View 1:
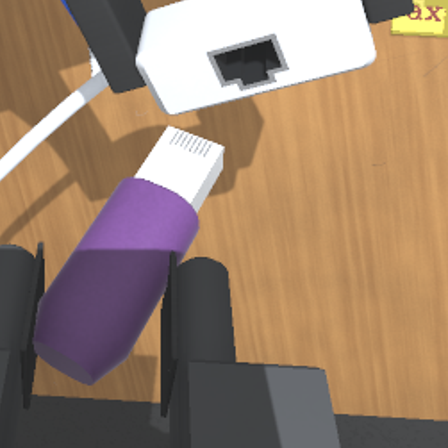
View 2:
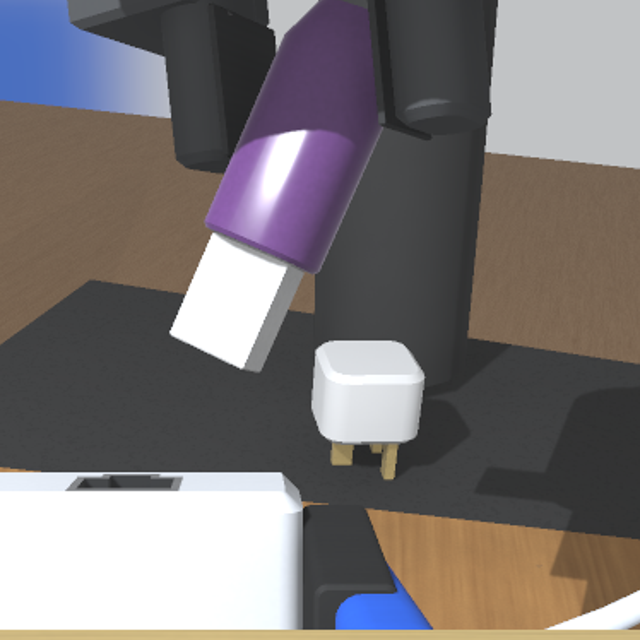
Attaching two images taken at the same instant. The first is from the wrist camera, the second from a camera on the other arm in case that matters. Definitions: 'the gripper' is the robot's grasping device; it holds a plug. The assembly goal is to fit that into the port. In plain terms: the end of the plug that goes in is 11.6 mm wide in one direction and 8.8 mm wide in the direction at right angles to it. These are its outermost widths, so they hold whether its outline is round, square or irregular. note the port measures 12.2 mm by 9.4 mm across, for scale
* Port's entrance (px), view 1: (247, 61)
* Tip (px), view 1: (196, 145)
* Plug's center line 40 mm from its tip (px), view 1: (87, 322)
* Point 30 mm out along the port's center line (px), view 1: (245, 166)
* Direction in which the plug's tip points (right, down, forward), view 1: [0.48, -0.67, 0.56]
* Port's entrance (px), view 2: (126, 483)
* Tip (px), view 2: (214, 354)
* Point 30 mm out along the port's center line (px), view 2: (123, 254)
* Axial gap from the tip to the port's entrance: 17 mm
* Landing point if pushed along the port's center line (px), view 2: (215, 477)
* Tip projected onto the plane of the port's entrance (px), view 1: (201, 91)
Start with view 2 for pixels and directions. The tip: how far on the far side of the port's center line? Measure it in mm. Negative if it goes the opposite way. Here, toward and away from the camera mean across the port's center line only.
4
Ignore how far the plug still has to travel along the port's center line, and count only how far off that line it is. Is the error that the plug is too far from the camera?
Yes
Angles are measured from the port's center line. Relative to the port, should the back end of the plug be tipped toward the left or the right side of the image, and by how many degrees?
Toward the left side, 24 degrees
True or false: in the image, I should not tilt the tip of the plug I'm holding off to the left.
True
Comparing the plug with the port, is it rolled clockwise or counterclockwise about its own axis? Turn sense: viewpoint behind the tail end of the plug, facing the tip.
Clockwise
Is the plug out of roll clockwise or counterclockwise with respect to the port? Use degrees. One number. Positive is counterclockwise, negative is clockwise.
-23
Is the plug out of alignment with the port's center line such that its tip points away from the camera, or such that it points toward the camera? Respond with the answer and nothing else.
Away
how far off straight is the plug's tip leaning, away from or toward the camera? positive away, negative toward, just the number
+2°
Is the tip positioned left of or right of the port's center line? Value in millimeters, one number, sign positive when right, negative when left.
12
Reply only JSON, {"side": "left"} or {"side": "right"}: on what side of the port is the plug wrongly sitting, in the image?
{"side": "right"}
